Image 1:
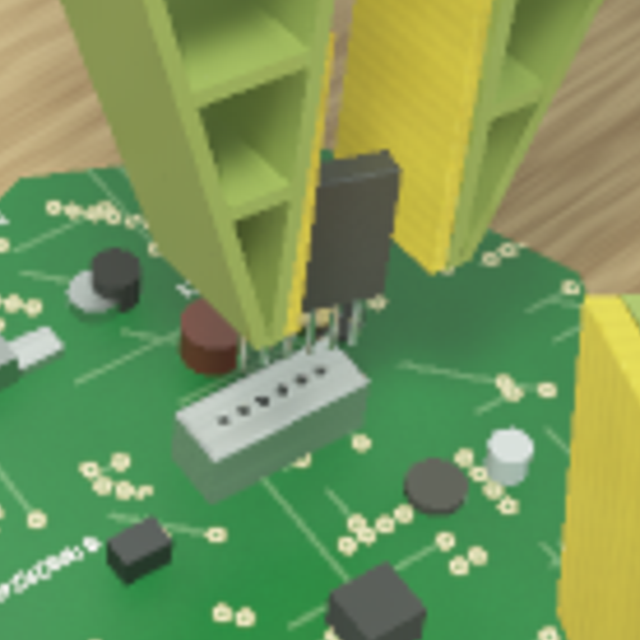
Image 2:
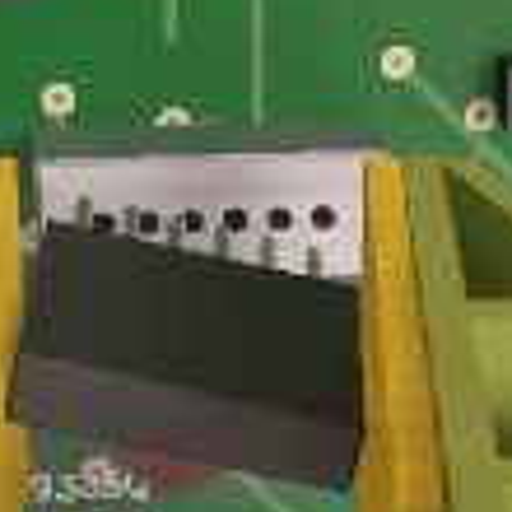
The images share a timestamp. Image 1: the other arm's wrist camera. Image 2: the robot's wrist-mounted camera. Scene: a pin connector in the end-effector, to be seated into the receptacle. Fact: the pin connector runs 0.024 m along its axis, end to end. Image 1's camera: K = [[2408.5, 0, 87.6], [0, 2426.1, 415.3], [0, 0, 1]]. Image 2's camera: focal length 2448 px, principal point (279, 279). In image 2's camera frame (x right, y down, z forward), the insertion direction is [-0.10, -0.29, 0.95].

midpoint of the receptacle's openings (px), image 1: (272, 395)
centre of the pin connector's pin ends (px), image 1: (297, 355)
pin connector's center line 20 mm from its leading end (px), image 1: (316, 205)
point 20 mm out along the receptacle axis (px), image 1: (286, 271)
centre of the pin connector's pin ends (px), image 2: (200, 229)
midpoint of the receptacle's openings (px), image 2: (213, 221)
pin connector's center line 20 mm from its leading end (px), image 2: (187, 387)
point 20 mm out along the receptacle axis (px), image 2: (242, 327)
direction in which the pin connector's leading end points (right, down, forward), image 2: [0.00, -0.39, 0.92]
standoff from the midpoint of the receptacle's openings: 7.8 mm
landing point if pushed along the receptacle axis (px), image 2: (191, 193)
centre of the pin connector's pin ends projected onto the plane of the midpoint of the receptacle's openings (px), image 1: (291, 401)
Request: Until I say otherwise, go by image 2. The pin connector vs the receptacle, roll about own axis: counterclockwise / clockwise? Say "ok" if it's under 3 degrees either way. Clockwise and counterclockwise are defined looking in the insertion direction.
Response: clockwise
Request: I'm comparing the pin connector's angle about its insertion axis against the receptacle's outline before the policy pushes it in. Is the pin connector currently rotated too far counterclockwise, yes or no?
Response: No.
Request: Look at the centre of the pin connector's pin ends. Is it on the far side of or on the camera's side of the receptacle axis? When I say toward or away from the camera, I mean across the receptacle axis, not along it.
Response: camera's side
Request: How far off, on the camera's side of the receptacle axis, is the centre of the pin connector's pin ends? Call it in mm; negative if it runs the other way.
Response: 2.0
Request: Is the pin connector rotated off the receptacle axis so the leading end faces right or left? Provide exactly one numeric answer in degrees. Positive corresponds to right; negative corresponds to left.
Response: 7
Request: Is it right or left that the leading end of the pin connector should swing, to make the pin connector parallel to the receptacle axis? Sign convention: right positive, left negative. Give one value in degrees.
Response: -7
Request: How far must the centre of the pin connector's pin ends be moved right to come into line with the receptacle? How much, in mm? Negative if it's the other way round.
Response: 0.8
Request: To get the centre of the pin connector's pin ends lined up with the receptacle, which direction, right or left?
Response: right
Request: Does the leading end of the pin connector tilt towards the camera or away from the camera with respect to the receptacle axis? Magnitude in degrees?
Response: towards, 5 degrees
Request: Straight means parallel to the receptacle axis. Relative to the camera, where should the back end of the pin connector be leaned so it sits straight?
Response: Toward the camera
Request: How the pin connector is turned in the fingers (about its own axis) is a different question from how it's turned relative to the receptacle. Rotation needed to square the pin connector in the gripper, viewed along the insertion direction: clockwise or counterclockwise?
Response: Counterclockwise
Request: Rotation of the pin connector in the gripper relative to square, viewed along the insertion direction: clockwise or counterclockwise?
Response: Clockwise
